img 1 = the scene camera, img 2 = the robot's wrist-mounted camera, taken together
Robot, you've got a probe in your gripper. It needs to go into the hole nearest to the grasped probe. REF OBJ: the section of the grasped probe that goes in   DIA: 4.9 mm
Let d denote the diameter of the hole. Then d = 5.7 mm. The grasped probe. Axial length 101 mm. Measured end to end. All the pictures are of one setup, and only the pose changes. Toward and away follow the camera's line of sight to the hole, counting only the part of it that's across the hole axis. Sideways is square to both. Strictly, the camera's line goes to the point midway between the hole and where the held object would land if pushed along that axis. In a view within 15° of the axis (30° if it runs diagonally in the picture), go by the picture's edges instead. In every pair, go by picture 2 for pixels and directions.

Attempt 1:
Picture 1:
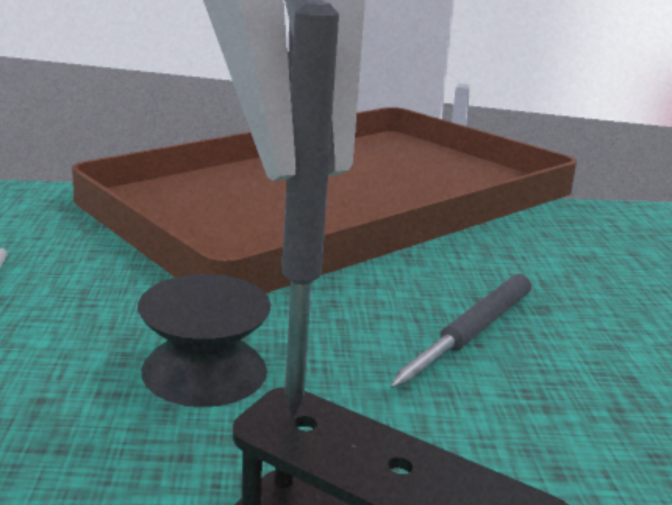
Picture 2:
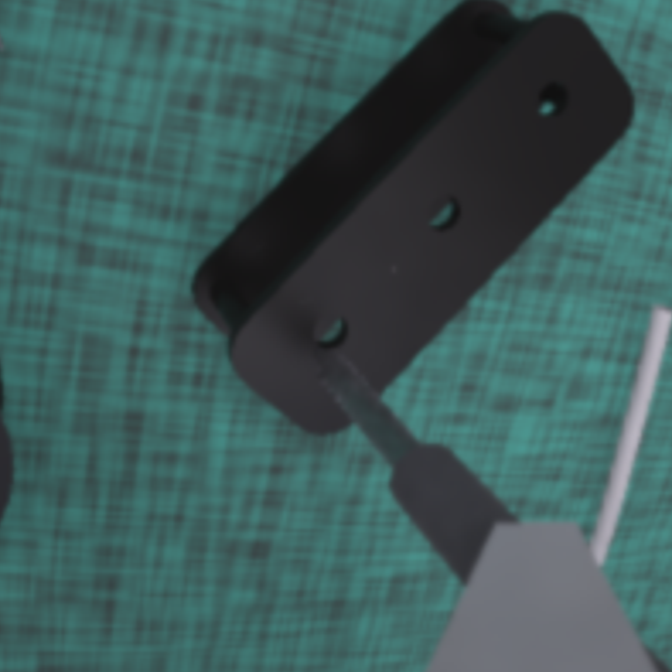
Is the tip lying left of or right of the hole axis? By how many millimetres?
Left, 3.3 mm

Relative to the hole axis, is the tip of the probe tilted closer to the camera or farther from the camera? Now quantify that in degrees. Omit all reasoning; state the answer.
Farther, 1 deg

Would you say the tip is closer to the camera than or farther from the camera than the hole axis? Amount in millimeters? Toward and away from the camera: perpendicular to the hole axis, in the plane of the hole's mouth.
Farther, 0.8 mm

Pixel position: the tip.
[317, 350]

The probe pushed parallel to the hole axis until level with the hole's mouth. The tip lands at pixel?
[317, 349]

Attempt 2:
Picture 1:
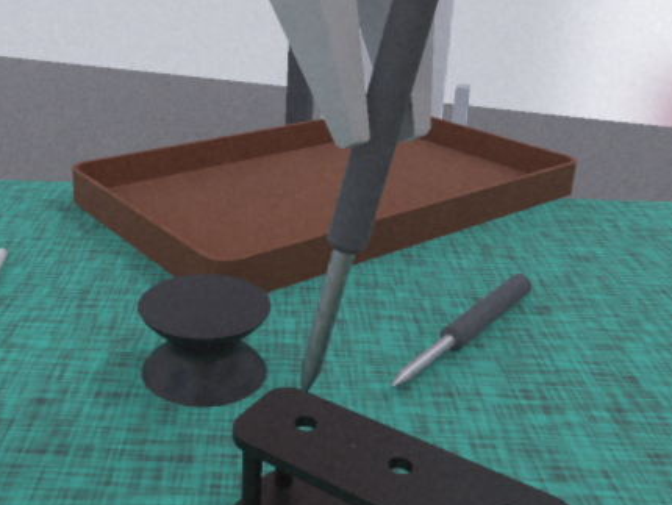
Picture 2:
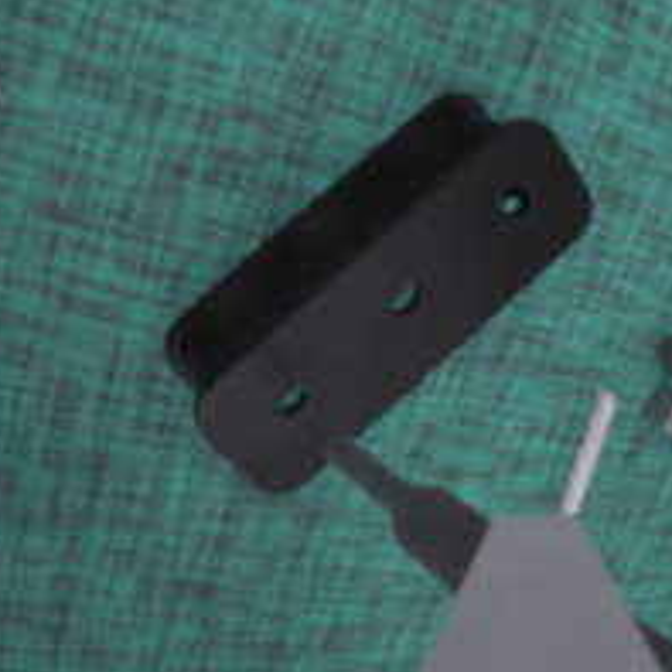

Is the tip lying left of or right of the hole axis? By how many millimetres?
Right, 1.1 mm

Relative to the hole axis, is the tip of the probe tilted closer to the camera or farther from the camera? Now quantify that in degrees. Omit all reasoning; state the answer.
Farther, 11 deg

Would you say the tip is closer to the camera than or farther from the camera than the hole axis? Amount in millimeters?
Farther, 3.0 mm

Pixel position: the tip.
[324, 436]

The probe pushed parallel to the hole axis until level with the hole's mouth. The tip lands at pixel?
[304, 409]

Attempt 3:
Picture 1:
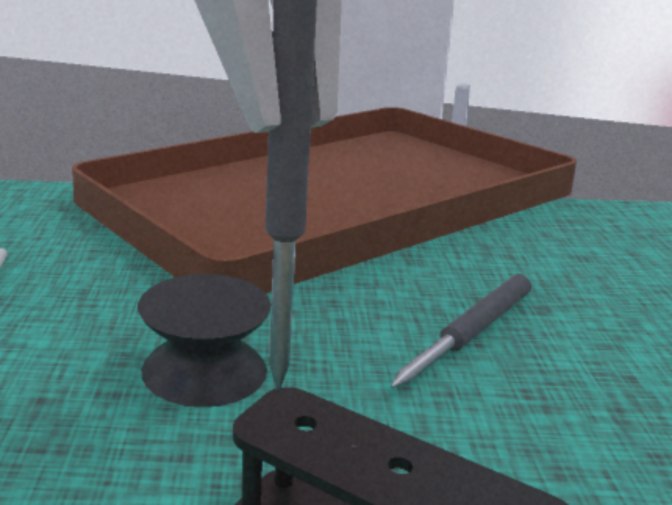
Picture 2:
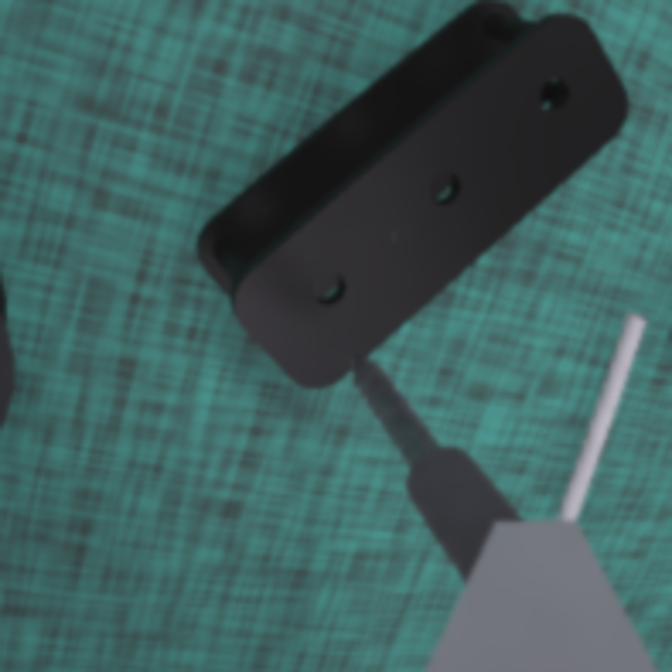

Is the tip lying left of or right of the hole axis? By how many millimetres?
Right, 0.1 mm

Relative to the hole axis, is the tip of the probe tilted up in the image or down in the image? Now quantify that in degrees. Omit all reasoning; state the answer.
Down, 3 deg

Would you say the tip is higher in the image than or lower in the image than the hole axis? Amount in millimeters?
Lower, 7.8 mm

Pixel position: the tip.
[356, 358]

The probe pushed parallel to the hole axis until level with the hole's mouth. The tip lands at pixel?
[333, 332]

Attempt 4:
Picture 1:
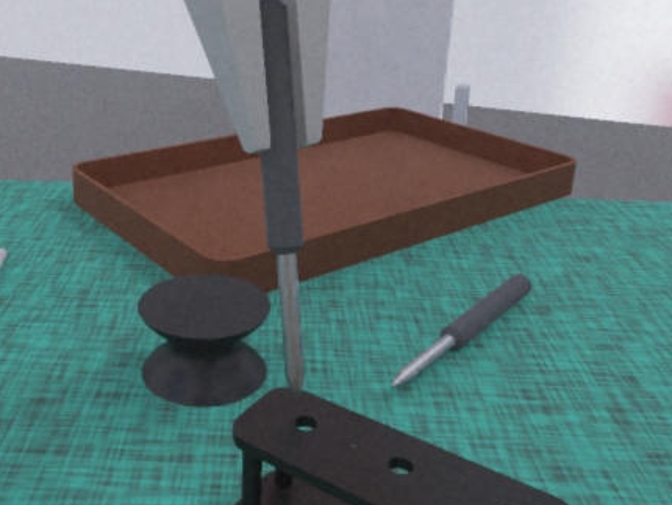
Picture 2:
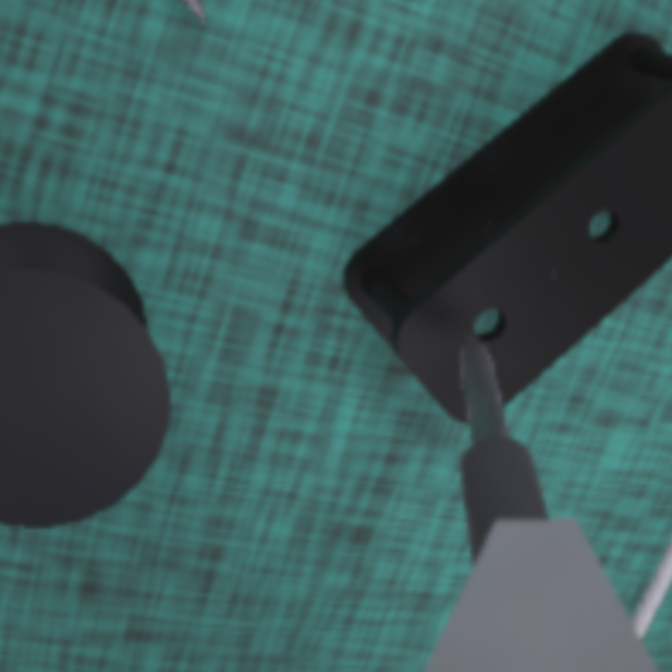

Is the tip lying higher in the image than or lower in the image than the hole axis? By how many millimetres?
Lower, 3.6 mm

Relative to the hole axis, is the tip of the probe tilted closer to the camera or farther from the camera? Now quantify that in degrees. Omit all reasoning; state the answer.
Farther, 14 deg

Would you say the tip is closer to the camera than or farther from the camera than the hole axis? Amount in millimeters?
Closer, 2.7 mm

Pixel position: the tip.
[470, 338]

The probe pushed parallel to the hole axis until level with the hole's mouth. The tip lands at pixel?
[464, 332]

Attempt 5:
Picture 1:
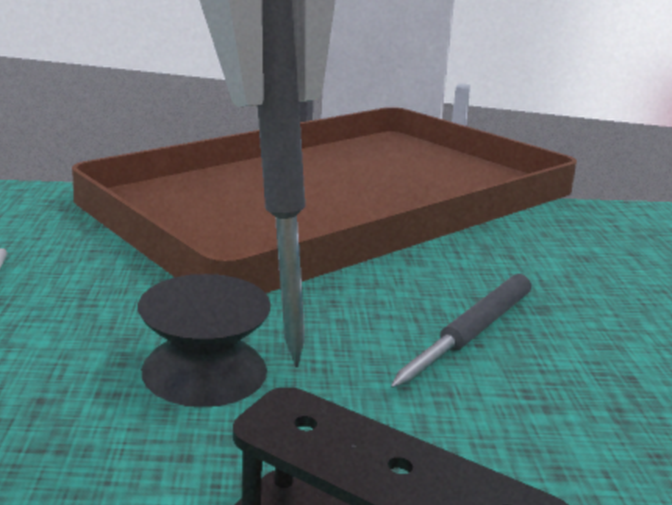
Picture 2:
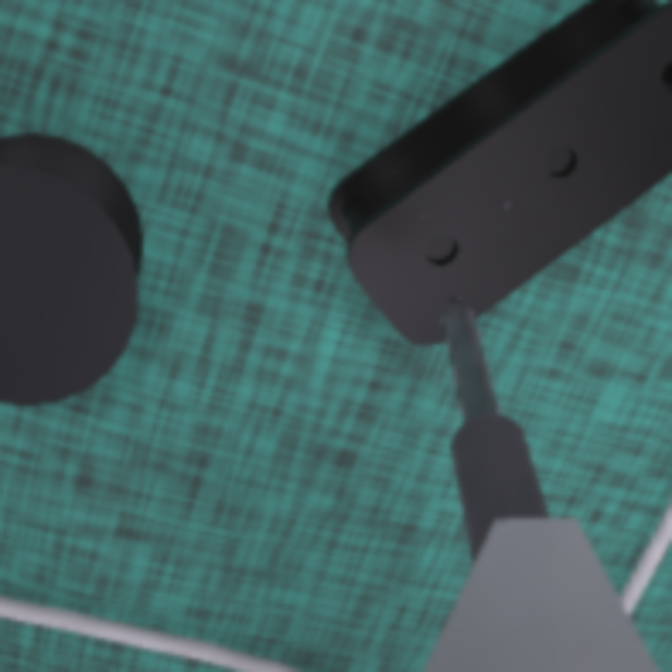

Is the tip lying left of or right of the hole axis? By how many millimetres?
Left, 1.8 mm

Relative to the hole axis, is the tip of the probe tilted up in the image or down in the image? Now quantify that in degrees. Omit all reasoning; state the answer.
Up, 3 deg

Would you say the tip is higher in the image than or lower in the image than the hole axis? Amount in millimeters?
Lower, 2.2 mm

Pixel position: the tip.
[453, 298]

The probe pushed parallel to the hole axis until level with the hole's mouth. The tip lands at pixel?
[432, 263]
